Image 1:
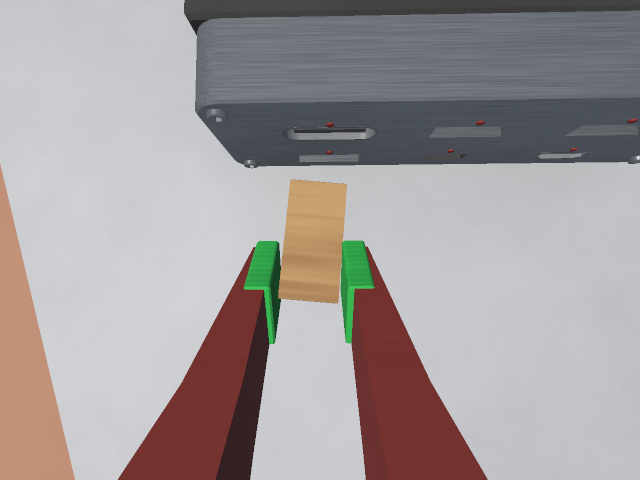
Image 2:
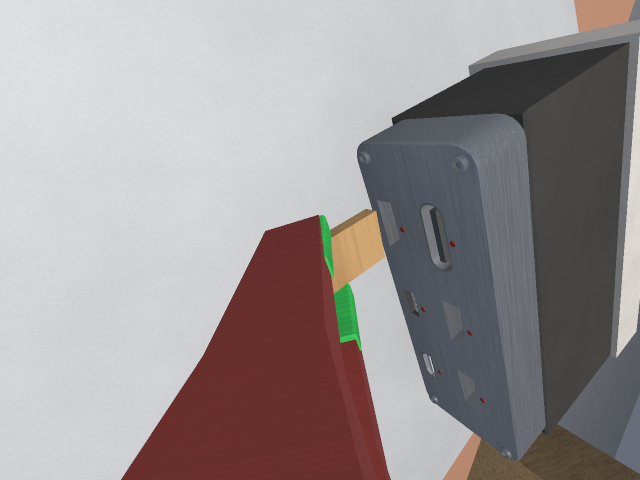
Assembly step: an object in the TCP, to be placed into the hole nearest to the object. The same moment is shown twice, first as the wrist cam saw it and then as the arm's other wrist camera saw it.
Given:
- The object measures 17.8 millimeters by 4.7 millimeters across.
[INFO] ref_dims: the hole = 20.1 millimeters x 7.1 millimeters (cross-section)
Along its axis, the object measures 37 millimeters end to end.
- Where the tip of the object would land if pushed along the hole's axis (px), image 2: (395, 219)
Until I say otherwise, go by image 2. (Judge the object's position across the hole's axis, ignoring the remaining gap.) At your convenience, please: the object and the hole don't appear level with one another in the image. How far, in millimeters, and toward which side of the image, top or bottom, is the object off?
Toward the top, 0.7 mm
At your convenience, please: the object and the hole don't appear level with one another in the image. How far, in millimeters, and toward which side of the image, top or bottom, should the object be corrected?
Toward the bottom, 0.7 mm
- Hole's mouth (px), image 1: (329, 158)
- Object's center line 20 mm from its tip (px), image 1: (313, 245)
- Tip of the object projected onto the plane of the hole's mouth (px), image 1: (318, 154)
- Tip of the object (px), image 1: (318, 183)
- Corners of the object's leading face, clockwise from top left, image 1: (290, 179), (347, 183), (346, 188), (291, 184)
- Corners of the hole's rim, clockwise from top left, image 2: (376, 200), (390, 203), (403, 250), (390, 246)
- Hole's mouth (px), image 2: (390, 225)
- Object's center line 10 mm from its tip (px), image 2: (355, 246)
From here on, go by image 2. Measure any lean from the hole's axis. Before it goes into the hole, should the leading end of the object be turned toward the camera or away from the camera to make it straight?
toward
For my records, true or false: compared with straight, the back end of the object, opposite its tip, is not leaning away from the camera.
True
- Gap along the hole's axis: 9.5 mm
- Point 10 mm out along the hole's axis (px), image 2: (370, 239)
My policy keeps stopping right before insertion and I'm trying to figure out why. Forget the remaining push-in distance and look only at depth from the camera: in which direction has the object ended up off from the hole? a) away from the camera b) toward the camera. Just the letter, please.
b
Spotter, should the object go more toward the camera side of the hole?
No
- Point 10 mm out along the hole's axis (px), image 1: (329, 188)
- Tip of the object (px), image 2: (376, 233)
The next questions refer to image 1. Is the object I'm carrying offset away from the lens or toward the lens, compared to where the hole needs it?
It's offset toward the lens.
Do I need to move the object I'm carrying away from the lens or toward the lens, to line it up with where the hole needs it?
I need to move it away from the lens.
